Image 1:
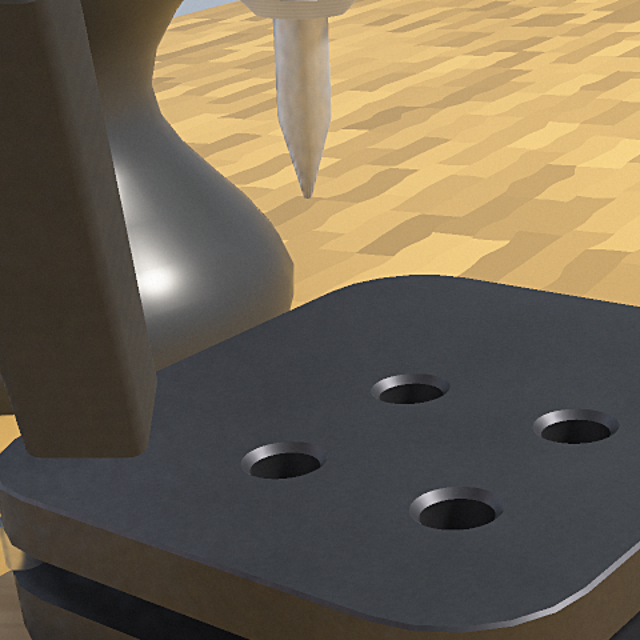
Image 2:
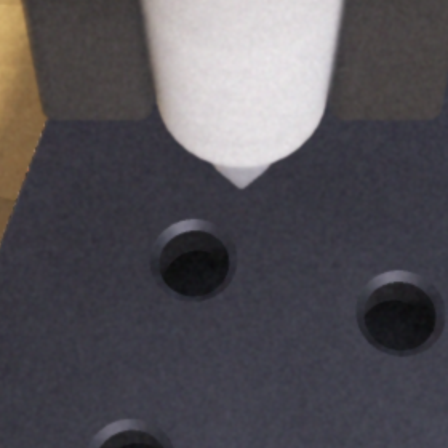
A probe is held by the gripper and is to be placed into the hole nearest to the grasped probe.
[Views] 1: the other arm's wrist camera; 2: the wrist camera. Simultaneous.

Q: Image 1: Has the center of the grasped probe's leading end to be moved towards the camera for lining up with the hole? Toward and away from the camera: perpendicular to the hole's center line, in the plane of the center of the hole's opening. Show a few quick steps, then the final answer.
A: Image 1: bottom at x=307, y=197, hole at x=284, y=459
Image 2: bottom at x=241, y=183, hole at x=193, y=260
Let g be the gap along the axis, d the offset away from image 1's camera, and s the offset to the right in image 1
s ≈ 5.7 mm
In image 1 it looks 28.3 mm out along the axis: 0.91 g + 0.41 d - 0.01 s = 28.3
In image 2 it looks 5.6 mm across the axis (right is positive): 0.95 d + 0.31 s = 5.6
Solving: g = 29.3 mm, d = 4.0 mm
Answer: Yes
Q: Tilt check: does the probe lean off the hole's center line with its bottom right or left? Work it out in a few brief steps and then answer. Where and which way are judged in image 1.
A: Bottom at x=307, y=197
10 mm back along its center line: x=304, y=104
If it were straight, that would be at x=299, y=104
The difference has a component of 5.0 px right
At about 9.42 px/mm, that's 5.0 / 9.42 = 0.5 mm
Its rear end leans asin(0.5 / 10) = 3° that way, so its bottom points left
Answer: Left
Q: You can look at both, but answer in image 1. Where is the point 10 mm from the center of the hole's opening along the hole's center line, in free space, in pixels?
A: x=275, y=379
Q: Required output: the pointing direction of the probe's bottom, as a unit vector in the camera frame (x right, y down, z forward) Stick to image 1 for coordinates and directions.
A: [0.01, 0.89, 0.45]
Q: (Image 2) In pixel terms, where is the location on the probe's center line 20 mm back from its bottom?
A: x=241, y=94
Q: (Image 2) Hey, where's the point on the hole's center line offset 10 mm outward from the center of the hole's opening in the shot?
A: x=188, y=228
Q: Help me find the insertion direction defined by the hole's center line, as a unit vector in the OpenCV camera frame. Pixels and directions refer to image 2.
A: [0.02, 0.41, 0.91]
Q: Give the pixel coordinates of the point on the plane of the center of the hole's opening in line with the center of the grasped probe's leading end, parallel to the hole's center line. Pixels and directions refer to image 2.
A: x=246, y=286
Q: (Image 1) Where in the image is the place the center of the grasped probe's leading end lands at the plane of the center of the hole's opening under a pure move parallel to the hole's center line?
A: x=331, y=441
